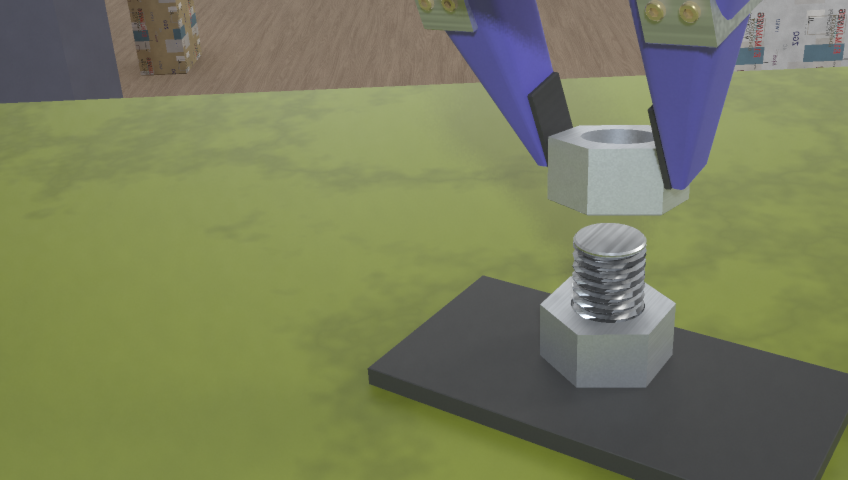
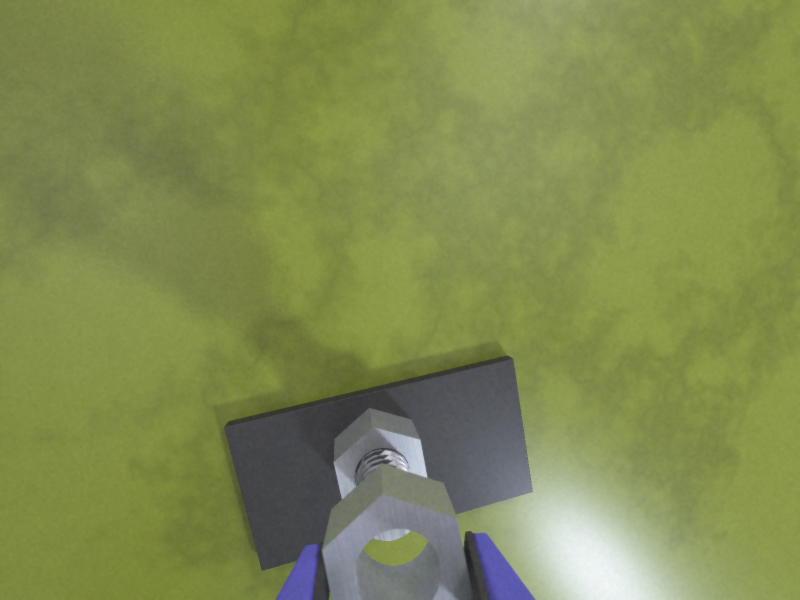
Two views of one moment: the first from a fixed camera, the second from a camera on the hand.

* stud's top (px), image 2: (390, 513)
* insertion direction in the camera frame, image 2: [-0.15, -0.10, 0.98]
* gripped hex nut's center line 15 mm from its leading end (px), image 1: (619, 143)
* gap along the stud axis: 9.9 mm
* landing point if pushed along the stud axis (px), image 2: (389, 504)
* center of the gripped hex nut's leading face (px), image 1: (617, 199)
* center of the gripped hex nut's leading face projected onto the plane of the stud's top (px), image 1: (616, 233)
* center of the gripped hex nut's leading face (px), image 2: (394, 528)
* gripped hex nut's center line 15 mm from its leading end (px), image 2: (397, 567)
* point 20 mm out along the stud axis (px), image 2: (400, 569)
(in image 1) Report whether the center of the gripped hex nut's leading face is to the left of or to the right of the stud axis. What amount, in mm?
right, 1.7 mm
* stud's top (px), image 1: (609, 237)
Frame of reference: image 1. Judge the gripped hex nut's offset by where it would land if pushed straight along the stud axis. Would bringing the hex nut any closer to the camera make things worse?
No
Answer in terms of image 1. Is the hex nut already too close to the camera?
No
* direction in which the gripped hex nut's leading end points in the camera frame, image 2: [-0.05, 0.04, 1.00]
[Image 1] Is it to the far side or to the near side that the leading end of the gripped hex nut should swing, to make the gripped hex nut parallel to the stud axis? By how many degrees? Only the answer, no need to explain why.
far side, 10°
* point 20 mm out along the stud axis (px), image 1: (612, 168)
